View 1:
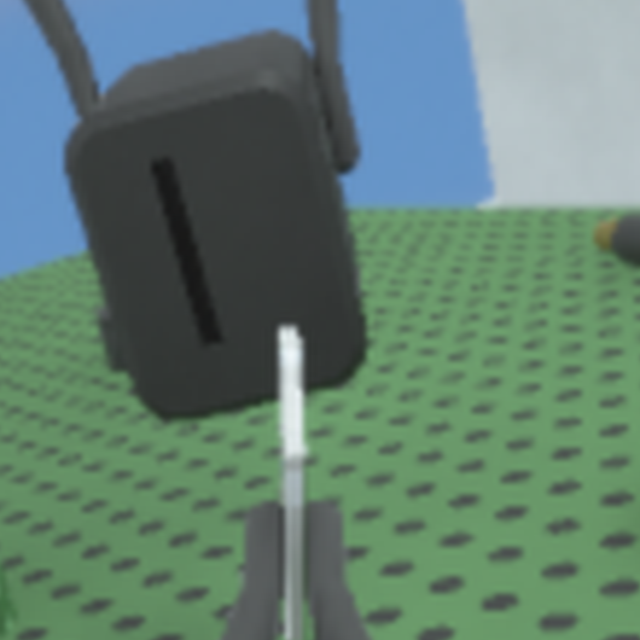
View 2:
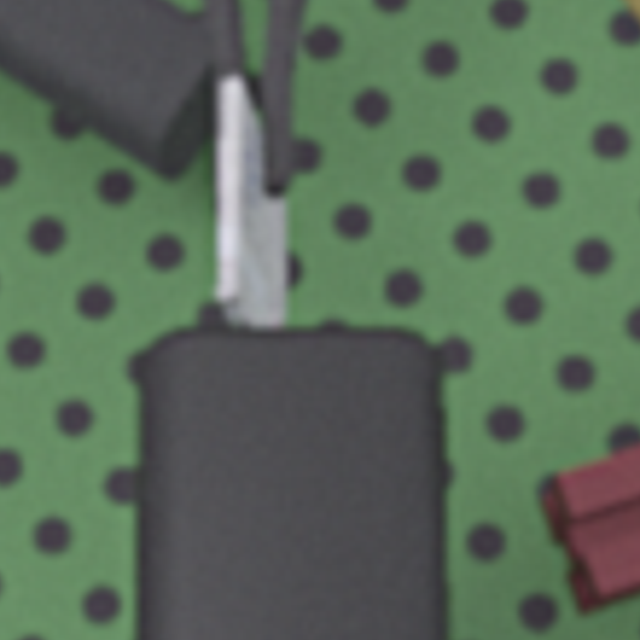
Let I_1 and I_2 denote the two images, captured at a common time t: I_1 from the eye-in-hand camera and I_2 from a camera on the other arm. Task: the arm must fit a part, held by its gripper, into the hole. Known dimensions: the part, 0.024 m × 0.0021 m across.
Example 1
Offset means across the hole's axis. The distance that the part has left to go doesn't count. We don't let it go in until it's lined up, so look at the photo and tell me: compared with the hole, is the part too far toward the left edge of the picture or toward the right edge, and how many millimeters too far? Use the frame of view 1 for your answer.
Toward the right edge, 16 mm
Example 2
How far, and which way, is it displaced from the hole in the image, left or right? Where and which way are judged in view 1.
16 mm right
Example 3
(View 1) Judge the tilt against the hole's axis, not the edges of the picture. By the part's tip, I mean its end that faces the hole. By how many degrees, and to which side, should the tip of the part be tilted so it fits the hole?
3° to the right
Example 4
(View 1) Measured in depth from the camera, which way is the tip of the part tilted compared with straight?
Toward the camera
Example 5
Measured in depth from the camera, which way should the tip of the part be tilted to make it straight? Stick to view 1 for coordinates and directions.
Away from the camera
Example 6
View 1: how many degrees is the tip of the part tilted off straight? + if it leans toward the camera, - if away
+7°
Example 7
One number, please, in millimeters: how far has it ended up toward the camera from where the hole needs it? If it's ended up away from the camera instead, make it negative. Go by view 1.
-15 mm
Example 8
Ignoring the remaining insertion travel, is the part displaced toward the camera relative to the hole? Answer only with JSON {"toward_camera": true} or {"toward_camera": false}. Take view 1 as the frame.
{"toward_camera": false}
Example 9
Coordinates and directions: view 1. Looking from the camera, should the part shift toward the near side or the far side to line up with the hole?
Near side
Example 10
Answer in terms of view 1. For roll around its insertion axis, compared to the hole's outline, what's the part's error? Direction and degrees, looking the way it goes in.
Clockwise 14°
